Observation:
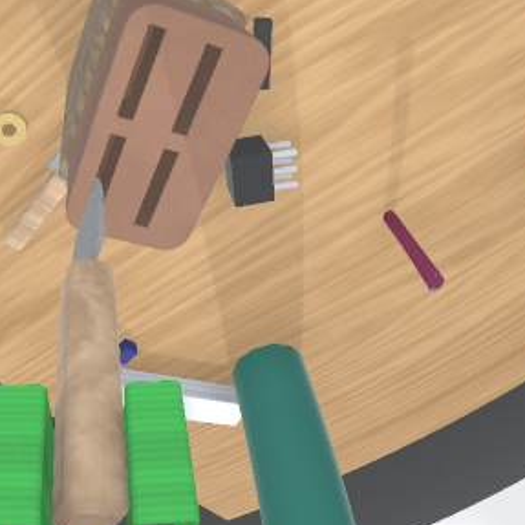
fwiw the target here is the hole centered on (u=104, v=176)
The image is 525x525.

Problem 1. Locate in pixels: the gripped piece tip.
(86, 210)
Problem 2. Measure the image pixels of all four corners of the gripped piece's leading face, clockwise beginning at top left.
(96, 177), (98, 178), (77, 240), (75, 239)
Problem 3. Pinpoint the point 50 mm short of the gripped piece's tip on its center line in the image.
(87, 327)
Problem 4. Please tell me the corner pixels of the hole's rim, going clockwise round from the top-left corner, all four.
(110, 134), (126, 138), (98, 216), (84, 212)
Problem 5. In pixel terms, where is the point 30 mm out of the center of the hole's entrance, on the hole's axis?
(107, 229)
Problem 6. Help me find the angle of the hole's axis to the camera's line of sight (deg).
29 deg
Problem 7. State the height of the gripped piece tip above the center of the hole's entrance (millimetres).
12.6 mm
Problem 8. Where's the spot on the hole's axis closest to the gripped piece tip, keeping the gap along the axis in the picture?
(105, 197)
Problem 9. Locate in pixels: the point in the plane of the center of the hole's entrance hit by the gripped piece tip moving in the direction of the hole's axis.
(86, 189)
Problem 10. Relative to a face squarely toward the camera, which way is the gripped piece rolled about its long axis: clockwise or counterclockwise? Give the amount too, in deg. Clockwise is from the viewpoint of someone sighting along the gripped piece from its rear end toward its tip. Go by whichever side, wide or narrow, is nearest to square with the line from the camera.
Clockwise, 16 deg
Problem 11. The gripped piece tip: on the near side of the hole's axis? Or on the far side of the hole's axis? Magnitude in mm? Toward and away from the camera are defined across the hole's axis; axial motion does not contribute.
Far side, 4.5 mm
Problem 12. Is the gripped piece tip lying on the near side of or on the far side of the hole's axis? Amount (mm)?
Far side, 4.5 mm
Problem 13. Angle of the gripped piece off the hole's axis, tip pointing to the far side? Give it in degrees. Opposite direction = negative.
0
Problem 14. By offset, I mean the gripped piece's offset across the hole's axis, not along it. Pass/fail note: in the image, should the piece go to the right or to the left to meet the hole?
To the right
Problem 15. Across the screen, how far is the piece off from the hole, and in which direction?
5.9 mm to the left
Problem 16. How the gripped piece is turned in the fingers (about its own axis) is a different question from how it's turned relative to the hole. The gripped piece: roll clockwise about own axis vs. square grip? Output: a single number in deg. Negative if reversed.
18
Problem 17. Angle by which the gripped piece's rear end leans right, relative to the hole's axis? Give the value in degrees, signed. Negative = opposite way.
0
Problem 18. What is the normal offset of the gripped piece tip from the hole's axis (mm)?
7.4 mm
